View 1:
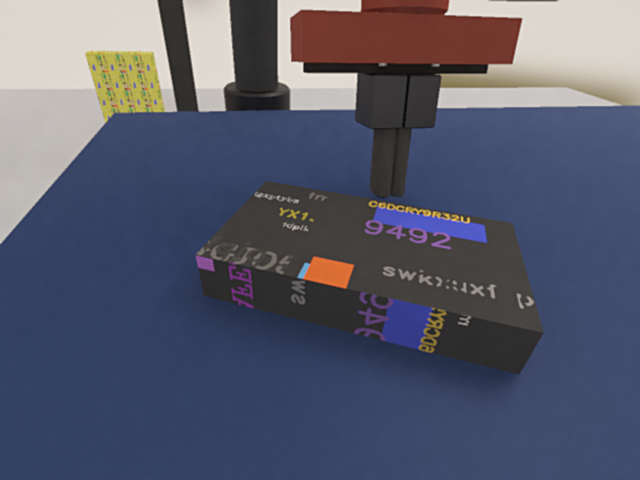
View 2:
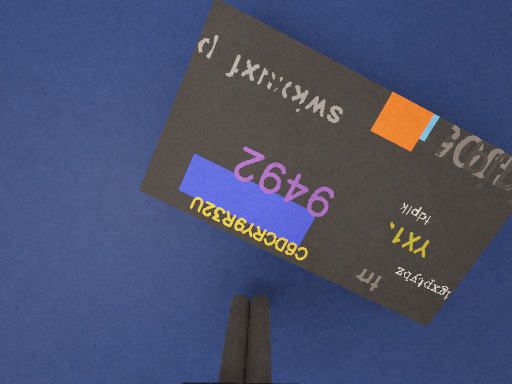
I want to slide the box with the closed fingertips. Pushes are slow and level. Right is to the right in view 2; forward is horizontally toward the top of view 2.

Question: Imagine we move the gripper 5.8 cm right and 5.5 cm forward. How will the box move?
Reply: It slides, and turns counterclockwise by about 25° (seen from above).
